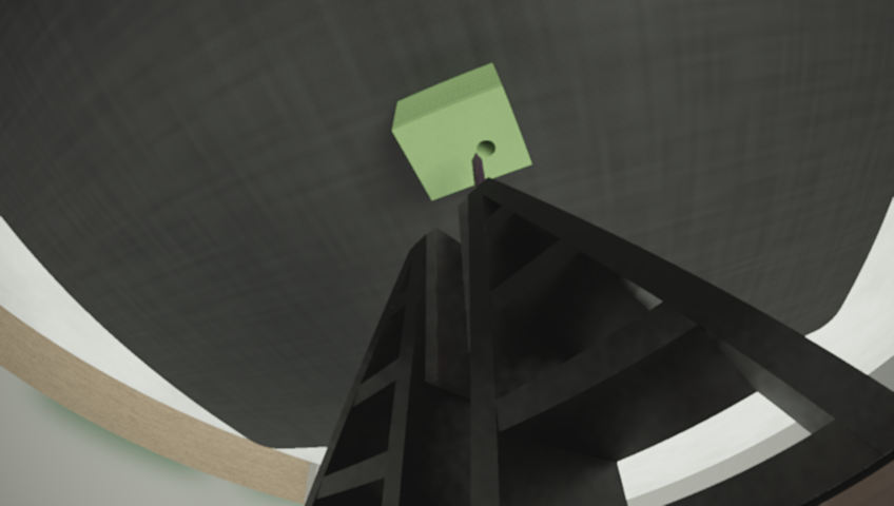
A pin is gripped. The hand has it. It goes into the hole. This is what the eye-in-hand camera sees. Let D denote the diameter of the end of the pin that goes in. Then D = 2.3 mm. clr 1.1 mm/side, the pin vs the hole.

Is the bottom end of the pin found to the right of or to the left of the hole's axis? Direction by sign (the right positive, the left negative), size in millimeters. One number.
-2.5

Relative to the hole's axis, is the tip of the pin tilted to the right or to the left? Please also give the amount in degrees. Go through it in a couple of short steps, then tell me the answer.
Tip at (475, 153)
10 mm back along its center line: (479, 177)
If it were straight, that would be at (480, 177)
The difference has a component of 0.8 px to the left
At about 5.08 px/mm, that's 0.8 / 5.08 = 0.2 mm
Its back end leans asin(0.2 / 10) = 1° that way, so its tip points to the right
Answer: 1 degree right

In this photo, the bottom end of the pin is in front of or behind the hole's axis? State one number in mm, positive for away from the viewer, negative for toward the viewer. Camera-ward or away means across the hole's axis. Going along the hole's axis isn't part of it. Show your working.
Tip at (475, 153), hole at (486, 148)
Gap along the axis ≈ 7.0 mm
Pushed straight in, it lands at (473, 138)
Its miss has a component of 12.1 px toward the viewer
Scale that way ≈ 3.76 px/mm
Offset = 12.1 / 3.76 = 3.2 mm
Answer: -3.2

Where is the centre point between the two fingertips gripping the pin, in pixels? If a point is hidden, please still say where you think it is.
(480, 238)

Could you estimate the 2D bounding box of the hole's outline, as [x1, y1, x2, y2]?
[476, 139, 495, 156]

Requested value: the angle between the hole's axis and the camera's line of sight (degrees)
29
